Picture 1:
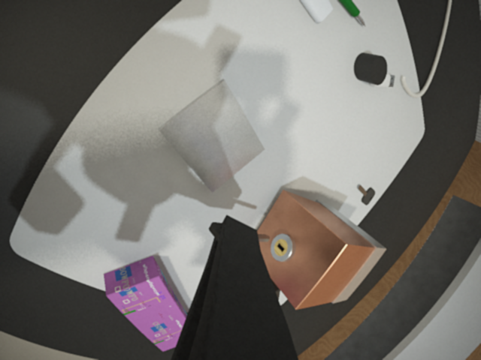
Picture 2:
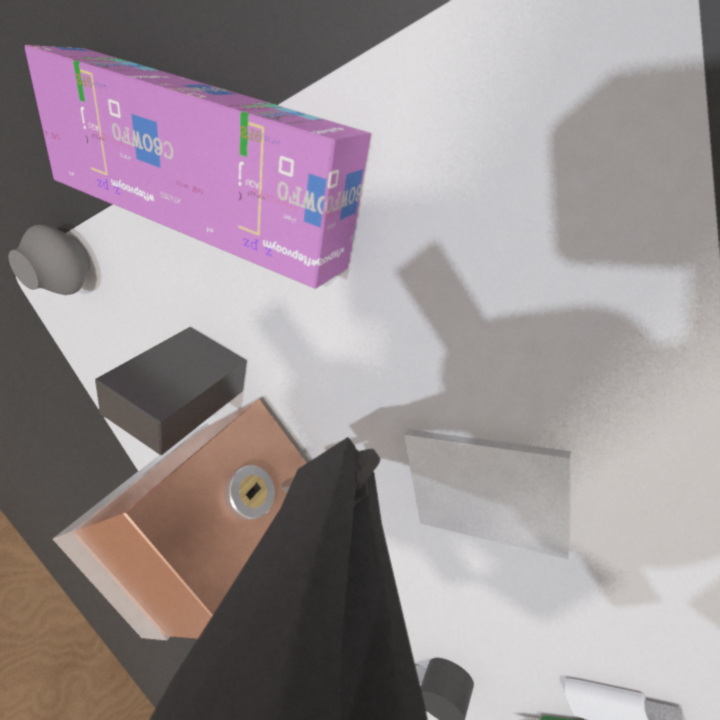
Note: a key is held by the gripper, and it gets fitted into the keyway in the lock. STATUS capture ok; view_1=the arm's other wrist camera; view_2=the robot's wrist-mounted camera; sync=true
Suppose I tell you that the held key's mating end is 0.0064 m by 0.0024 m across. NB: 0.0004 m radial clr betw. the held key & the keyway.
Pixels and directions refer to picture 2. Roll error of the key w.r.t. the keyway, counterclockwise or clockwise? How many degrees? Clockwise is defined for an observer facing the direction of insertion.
0°
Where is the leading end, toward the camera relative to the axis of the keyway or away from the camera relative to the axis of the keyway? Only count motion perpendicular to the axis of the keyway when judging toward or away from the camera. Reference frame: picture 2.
away
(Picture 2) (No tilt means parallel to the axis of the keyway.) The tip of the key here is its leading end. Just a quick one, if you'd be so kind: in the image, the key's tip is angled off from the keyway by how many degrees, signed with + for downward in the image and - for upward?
-4°
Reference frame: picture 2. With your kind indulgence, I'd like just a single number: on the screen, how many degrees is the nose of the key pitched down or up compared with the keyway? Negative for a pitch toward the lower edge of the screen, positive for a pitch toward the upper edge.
+4°
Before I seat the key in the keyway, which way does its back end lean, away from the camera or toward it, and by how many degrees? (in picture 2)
Toward the camera, by 8 degrees.
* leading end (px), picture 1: (268, 237)
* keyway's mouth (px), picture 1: (280, 247)
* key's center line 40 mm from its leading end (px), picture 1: (226, 235)
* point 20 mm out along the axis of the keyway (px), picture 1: (261, 245)
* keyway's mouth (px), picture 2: (253, 491)
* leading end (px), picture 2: (285, 484)
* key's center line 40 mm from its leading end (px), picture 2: (348, 475)
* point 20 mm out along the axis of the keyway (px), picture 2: (283, 481)
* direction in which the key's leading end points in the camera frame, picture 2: [-0.62, 0.27, 0.74]
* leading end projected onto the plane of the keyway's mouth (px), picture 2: (266, 490)
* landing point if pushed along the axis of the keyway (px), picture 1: (279, 239)
